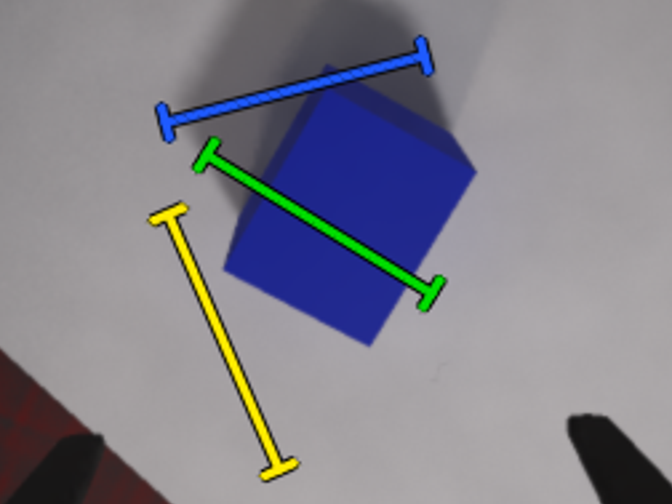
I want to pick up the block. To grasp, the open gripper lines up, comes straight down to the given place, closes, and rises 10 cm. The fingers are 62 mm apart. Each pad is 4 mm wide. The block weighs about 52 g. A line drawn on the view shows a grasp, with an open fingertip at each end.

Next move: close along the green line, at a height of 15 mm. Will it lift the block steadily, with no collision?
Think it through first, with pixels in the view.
Open fingertips: (206, 154) and (431, 293)
Way in: clear.
The fingers overlap it by 22 mm from their tips.
Width at the pads: 34 mm
Once gripped, the pads press on it head-on.
Weight: about 52 g
Center of mass: (346, 196), 10 mm horizontally from the middle of where it's gripped
The pads can hold that.
Answer: Yes
